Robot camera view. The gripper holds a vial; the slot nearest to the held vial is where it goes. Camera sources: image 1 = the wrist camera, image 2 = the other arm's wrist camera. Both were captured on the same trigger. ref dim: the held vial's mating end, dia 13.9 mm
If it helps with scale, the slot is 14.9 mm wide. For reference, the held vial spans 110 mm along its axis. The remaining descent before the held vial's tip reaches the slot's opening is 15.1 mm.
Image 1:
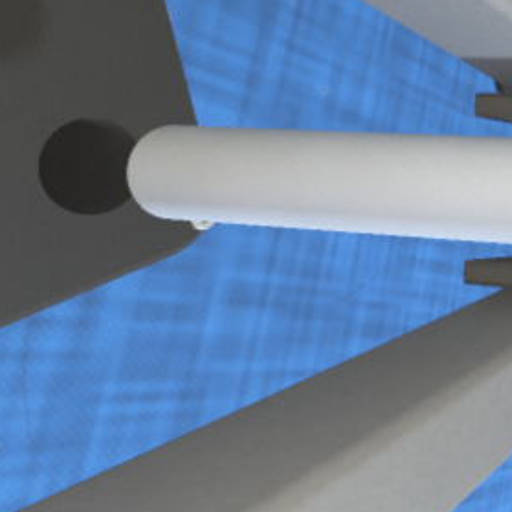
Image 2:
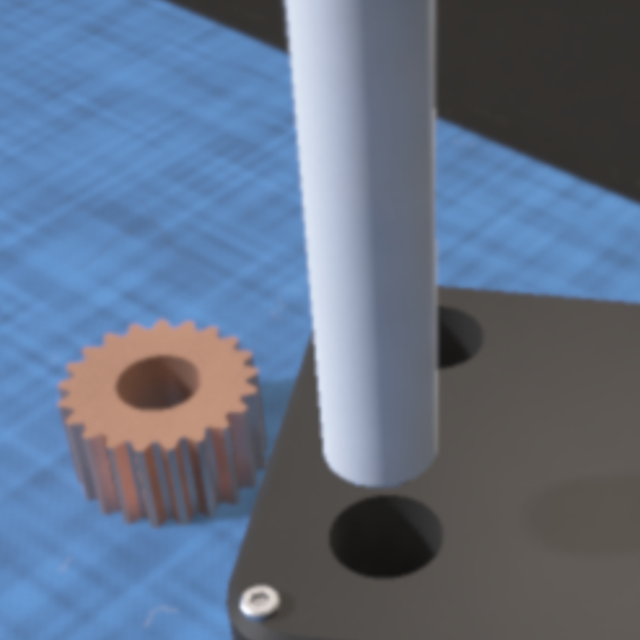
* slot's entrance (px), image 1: (93, 166)
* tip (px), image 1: (170, 171)
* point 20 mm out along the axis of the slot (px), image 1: (196, 173)
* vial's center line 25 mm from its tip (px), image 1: (309, 179)
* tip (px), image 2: (381, 451)
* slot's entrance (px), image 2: (386, 535)
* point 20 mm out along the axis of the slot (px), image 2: (380, 422)
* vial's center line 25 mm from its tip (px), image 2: (373, 289)
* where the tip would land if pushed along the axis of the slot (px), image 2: (386, 535)
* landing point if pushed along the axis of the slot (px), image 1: (93, 166)
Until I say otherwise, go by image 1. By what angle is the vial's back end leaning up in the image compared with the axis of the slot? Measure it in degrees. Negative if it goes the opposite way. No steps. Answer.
0.4
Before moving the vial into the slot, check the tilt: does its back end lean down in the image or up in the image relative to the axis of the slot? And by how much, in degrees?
0.4° up
